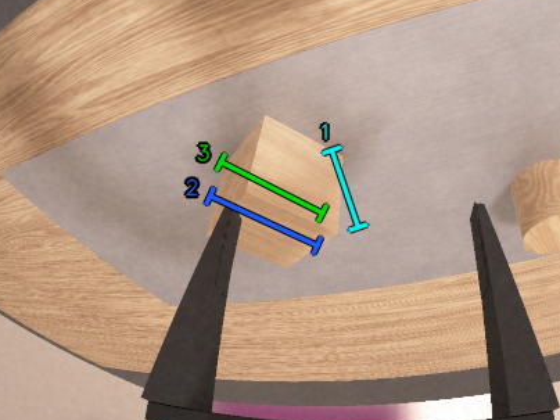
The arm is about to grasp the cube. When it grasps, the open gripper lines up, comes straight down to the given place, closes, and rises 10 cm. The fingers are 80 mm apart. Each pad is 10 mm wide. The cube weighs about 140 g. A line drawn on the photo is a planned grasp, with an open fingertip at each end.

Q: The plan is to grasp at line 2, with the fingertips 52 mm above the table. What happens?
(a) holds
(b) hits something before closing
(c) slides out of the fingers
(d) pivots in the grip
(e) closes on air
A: a
